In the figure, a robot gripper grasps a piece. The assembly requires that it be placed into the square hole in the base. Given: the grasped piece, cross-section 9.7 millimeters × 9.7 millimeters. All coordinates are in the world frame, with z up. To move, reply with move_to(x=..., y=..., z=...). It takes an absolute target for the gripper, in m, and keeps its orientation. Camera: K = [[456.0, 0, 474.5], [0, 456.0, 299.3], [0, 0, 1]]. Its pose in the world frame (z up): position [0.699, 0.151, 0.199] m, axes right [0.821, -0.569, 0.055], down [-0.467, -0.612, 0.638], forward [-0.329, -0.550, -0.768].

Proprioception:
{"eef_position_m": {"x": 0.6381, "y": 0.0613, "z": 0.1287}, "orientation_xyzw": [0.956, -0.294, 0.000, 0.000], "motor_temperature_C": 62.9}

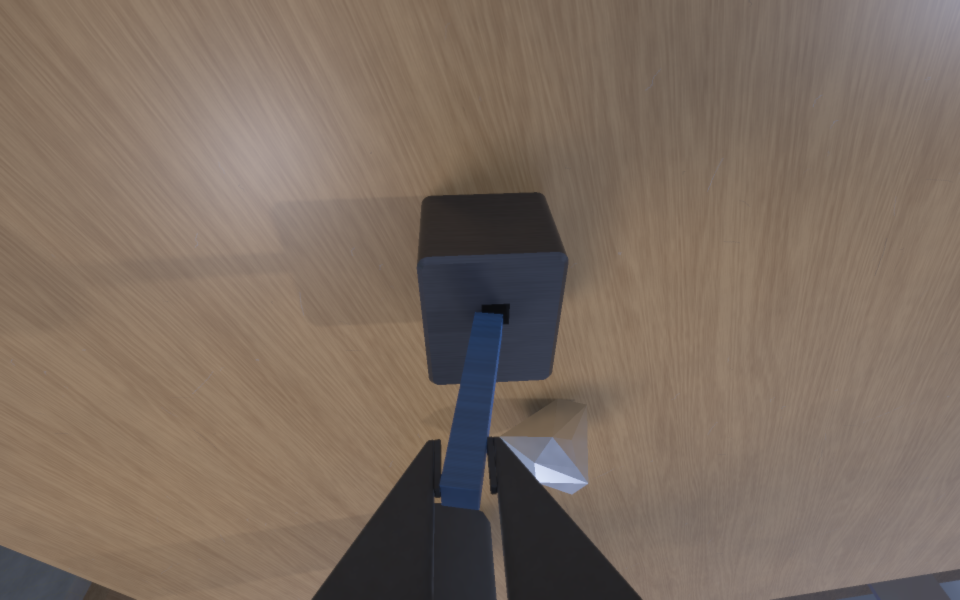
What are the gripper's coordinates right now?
{"x": 0.6381, "y": 0.0613, "z": 0.1287}

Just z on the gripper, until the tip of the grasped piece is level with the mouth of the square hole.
move_to(x=0.6381, y=0.0613, z=0.1267)
